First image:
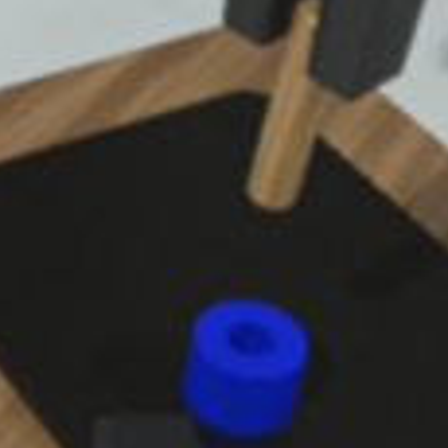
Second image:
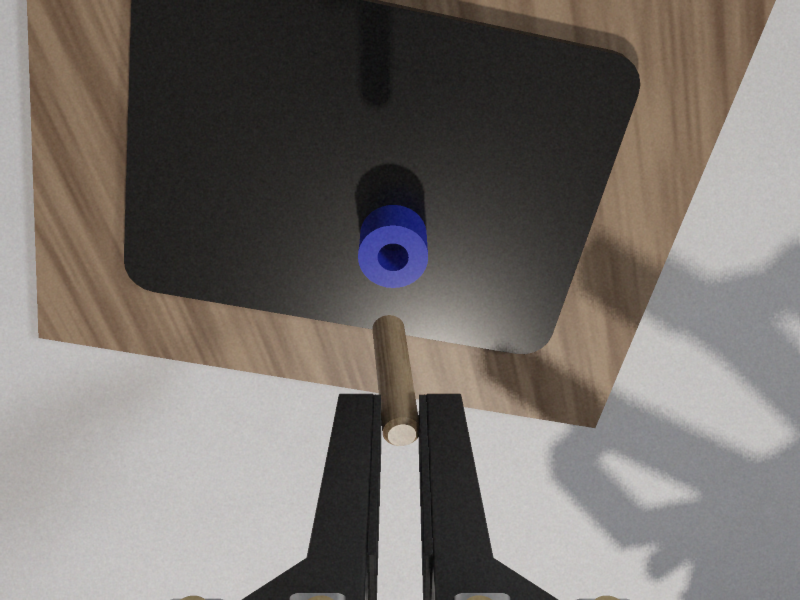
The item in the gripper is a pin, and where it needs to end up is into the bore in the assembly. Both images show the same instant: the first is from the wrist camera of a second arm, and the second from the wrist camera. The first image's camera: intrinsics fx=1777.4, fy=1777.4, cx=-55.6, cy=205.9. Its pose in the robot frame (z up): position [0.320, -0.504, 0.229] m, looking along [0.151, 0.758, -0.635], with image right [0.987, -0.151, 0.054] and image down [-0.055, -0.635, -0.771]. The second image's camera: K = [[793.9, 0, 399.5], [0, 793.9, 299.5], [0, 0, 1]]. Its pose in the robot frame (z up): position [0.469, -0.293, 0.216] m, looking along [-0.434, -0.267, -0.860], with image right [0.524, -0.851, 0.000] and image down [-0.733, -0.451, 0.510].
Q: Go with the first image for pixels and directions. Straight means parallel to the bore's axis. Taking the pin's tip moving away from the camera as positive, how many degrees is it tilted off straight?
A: 5°
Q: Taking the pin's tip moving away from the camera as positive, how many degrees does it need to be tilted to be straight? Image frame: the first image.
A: -5°
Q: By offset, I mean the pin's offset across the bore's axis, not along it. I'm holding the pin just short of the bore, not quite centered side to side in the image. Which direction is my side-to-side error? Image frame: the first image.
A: Leftward.
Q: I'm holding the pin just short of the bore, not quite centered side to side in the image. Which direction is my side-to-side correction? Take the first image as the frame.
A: Rightward.
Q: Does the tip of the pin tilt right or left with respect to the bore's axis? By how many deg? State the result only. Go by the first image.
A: 3 deg left
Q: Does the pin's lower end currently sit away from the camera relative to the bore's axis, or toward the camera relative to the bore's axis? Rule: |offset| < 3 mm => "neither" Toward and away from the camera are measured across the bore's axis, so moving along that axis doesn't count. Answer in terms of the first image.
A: neither
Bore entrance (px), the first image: [250, 339]
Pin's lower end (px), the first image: [270, 195]
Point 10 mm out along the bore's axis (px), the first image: [262, 285]
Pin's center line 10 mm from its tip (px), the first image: [287, 139]
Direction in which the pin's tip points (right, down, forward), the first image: [-0.08, 0.71, 0.70]
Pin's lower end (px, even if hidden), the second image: [388, 326]
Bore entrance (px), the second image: [393, 257]
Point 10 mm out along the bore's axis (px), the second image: [392, 279]
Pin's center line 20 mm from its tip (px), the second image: [396, 391]
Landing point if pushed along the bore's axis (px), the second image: [389, 263]
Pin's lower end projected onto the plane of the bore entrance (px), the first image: [238, 340]
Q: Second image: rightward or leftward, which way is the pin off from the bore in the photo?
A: leftward
